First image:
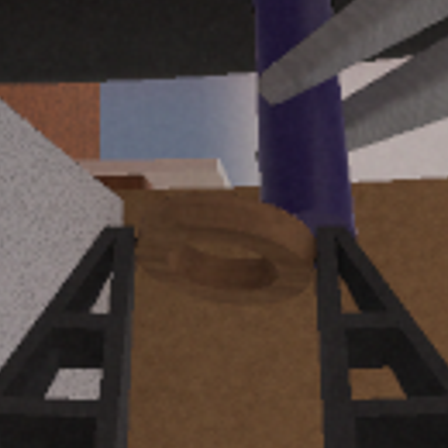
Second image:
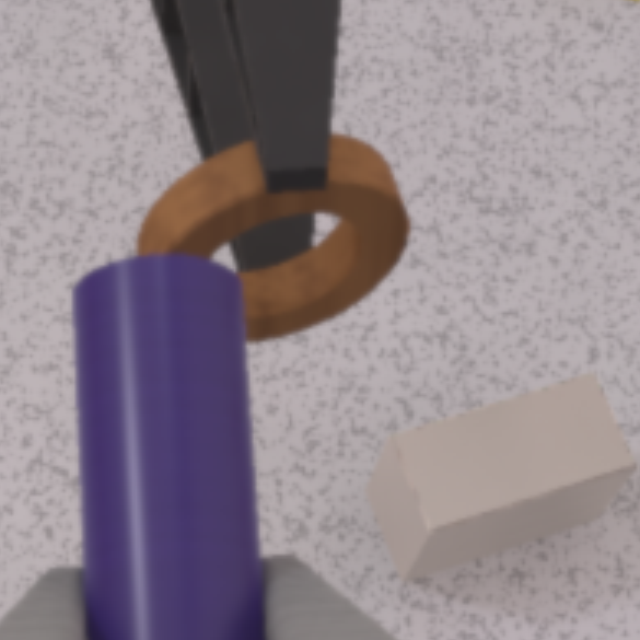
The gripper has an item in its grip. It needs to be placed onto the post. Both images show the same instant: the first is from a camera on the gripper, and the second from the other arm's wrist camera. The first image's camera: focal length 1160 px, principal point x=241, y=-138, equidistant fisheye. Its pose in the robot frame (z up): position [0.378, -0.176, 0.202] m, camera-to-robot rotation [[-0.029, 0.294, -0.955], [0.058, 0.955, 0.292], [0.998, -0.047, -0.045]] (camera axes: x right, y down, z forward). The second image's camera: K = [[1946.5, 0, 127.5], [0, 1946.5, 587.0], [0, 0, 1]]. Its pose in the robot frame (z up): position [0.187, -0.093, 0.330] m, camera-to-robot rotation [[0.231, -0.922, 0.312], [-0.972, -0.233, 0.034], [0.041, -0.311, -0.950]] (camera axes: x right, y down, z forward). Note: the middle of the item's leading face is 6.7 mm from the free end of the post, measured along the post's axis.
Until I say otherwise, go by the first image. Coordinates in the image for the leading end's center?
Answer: x=228, y=234

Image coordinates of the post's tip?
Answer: x=309, y=241

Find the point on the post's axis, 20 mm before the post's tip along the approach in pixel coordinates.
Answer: x=317, y=368

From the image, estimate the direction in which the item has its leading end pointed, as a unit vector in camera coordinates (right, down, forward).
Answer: [0.14, -0.70, 0.70]

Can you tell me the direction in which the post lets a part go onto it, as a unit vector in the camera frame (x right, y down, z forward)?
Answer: [-0.01, -0.55, 0.84]

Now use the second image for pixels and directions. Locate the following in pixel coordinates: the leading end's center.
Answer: x=281, y=267

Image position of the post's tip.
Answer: x=157, y=292

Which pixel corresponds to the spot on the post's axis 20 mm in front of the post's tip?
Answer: x=144, y=52

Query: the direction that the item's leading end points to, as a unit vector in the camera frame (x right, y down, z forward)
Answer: [0.24, 0.87, -0.43]

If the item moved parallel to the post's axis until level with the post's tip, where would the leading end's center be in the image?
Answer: x=287, y=344

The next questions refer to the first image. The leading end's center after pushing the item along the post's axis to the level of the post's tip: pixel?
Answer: x=228, y=193

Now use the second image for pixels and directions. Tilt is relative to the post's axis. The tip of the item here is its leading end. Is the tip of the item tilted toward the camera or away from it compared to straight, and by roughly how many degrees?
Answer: Toward the camera, 8.4°

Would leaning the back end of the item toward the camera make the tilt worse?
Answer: No

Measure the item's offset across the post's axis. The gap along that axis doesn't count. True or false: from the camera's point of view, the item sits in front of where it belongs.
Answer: False

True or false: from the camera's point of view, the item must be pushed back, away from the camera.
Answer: False

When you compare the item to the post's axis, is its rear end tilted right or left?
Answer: Left

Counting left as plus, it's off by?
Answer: -9.5 mm

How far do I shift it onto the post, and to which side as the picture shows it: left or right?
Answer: 9.5 mm to the left

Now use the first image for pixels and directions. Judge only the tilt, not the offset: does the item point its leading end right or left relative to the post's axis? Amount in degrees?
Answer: 9.3 degrees right

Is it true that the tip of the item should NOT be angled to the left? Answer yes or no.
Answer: no
